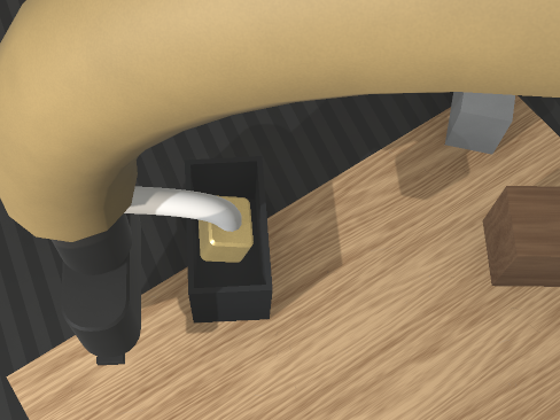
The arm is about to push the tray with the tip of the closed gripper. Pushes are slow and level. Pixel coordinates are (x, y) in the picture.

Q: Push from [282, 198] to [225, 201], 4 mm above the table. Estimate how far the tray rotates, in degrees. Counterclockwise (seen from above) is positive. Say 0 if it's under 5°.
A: 33
